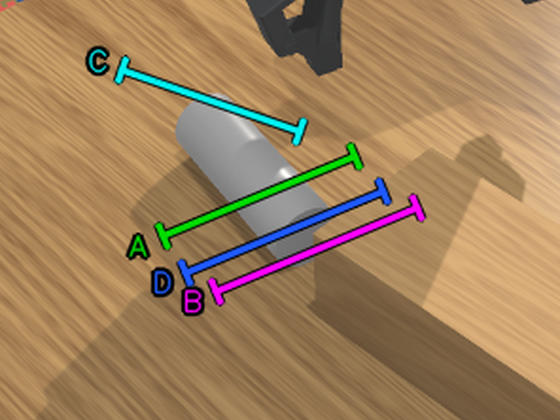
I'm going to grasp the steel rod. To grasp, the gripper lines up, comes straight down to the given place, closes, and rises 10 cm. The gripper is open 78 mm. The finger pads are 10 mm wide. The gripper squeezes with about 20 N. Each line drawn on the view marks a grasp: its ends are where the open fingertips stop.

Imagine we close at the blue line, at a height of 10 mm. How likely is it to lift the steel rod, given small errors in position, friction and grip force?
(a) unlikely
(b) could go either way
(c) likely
c
